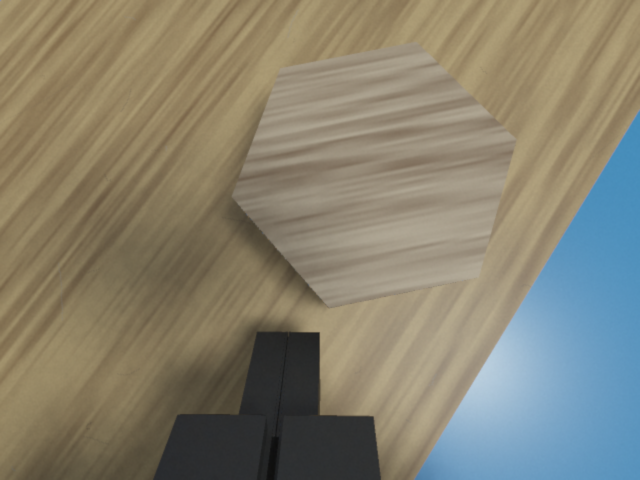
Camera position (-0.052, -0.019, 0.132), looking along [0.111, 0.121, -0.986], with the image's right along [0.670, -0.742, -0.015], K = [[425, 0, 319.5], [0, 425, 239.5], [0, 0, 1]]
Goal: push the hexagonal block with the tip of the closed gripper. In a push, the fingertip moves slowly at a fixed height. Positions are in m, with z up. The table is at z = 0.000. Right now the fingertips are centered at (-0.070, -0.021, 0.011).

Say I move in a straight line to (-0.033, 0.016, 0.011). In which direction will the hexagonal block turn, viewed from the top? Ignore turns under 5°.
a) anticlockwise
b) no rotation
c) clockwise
c
